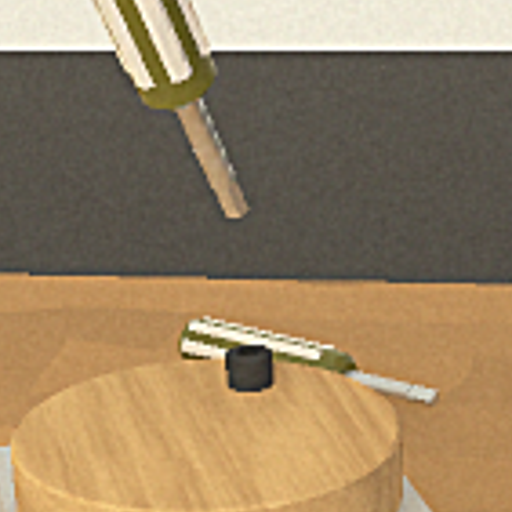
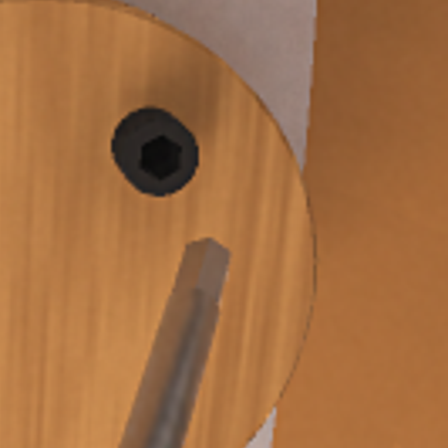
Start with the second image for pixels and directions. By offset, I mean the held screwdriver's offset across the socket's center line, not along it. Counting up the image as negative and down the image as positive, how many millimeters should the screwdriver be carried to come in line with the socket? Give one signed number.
-3.2 mm
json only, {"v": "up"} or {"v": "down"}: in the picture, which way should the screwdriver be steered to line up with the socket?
{"v": "up"}
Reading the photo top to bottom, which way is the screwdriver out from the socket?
Toward the bottom
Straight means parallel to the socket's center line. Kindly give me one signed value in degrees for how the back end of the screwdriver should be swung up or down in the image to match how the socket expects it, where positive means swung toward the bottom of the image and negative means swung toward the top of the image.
-21°
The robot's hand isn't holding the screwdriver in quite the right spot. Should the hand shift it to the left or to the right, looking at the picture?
It should shift it to the right.
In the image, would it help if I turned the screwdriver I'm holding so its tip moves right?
No
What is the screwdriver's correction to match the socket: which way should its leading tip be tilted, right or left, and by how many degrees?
Left, 21 degrees
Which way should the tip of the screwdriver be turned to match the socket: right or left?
Left
